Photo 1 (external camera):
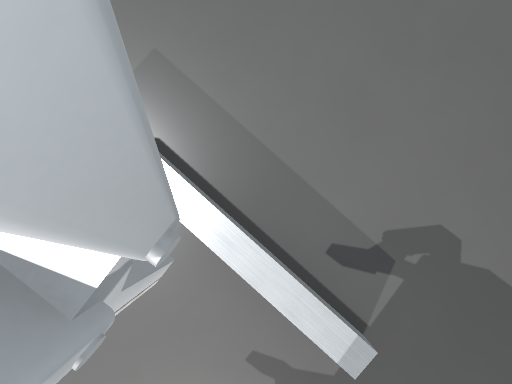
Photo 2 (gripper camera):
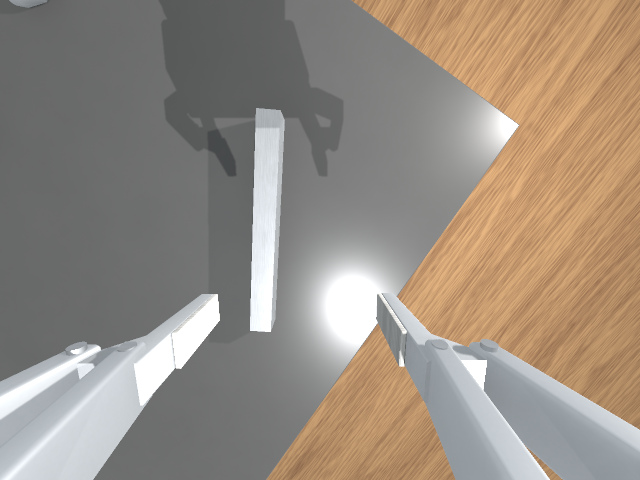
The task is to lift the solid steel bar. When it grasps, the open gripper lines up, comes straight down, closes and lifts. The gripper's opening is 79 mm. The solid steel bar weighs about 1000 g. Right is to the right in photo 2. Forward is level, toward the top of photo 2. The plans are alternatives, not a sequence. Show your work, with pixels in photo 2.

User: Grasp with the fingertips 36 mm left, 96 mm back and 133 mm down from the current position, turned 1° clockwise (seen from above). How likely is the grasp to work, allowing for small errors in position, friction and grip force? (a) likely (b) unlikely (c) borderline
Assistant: Open fingertips: [241, 332] and [311, 333]
Their height above the table: 12 mm
Way in: clear.
Between the pads: nothing. They close 3 mm to the side of it.
Answer: b

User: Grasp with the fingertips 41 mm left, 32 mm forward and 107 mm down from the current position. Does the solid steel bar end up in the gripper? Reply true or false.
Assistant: Open fingertips: [219, 222] and [305, 222]
Their height above the table: 38 mm
Way in: clear.
Between the pads: nothing. They close 10 mm short of it.
Answer: false

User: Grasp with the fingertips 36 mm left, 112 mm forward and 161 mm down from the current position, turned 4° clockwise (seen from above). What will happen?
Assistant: Open fingertips: [238, 141] and [311, 146]
Their height above the table: -16 mm
Way in: a finger hits the table at [231, 144].
Answer: A finger hits the table on the way in.

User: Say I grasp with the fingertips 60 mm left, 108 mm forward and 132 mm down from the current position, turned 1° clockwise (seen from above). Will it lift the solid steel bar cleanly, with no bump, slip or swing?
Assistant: Open fingertips: [204, 140] and [286, 141]
Their height above the table: 13 mm
Way in: clear.
The fingers overlap it by 15 mm from their tips.
Width at the pads: 22 mm
Once gripped, the pads press on it head-on.
Weight: about 1000 g
Center of mass: [266, 227], 84 mm horizontally from the middle of where it's gripped
That's more twist than the pads can resist.
Answer: No.

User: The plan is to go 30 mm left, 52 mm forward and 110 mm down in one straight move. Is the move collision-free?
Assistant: Path of the gripper's tip: [298, 306] to [274, 199]
Height above the table: 145 mm to 35 mm
Nothing is in the way.
Answer: Yes

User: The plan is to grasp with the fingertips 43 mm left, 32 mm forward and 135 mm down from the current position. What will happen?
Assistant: Open fingertips: [229, 219] and [305, 219]
Their height above the table: 10 mm
Way in: clear.
The fingers overlap it by 18 mm from their tips.
Width at the pads: 23 mm
Once gripped, the pads press on it about 5° from head-on.
Weight: about 1000 g
Center of mass: [266, 227], 8 mm horizontally from the middle of where it's gripped
The pads can hold that.
Answer: It's held firmly, and lifts cleanly.

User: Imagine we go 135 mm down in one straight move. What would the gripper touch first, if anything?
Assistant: Path of the gripper's tip: [298, 306] to [308, 249]
Height above the table: 145 mm to 10 mm
After 118 mm, a finger hits the solid steel bar at [267, 259].
Answer: The solid steel bar
